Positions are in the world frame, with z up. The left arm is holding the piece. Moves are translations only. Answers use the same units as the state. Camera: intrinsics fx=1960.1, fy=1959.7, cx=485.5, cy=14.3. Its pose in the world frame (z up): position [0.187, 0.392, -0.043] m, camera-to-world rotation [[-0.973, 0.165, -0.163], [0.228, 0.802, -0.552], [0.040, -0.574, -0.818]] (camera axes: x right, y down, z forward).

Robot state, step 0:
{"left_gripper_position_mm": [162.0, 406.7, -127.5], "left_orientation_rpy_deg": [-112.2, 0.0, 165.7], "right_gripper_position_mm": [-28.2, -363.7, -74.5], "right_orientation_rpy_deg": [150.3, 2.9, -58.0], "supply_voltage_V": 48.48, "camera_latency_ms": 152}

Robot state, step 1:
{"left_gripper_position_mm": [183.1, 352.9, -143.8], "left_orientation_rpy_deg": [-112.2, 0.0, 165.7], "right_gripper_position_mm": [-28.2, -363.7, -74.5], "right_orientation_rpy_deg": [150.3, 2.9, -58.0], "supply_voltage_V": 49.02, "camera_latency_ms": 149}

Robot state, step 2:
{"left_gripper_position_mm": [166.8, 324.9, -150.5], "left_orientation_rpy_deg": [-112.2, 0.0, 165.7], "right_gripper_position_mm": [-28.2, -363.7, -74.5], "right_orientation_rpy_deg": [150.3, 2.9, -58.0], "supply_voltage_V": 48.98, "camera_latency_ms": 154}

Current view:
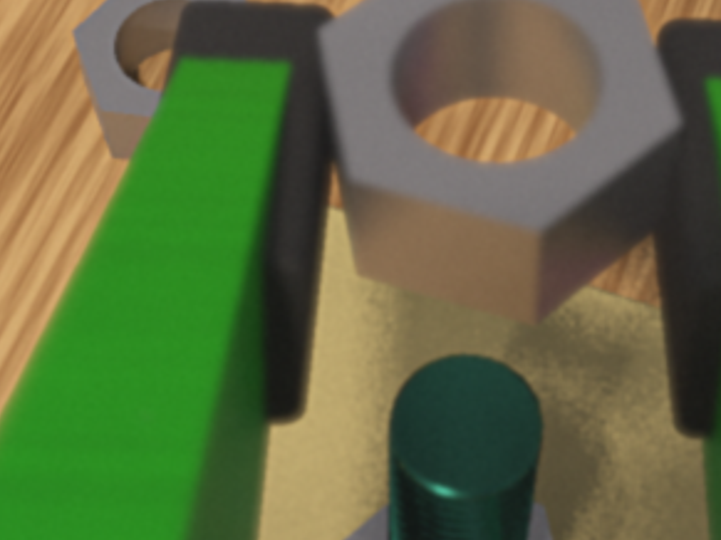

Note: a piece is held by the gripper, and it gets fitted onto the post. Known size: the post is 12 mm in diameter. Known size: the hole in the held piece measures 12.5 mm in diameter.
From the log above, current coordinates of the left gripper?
[166.8, 324.9, -150.5]
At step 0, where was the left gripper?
[162.0, 406.7, -127.5]
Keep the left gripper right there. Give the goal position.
[166.8, 324.9, -150.5]
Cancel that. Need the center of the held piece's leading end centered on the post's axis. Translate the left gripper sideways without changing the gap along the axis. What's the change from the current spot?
[1.3, 2.4, 0.0]
